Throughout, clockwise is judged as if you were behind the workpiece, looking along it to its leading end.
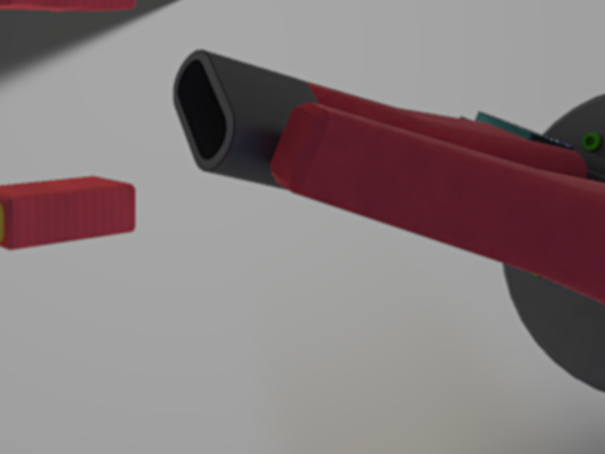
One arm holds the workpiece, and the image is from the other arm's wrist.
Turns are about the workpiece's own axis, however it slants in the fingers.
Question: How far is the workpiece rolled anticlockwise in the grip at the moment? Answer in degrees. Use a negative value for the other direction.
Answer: 26

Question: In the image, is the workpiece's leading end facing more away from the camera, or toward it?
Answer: Toward

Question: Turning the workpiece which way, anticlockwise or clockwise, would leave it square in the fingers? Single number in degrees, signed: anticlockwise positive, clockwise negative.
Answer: -26
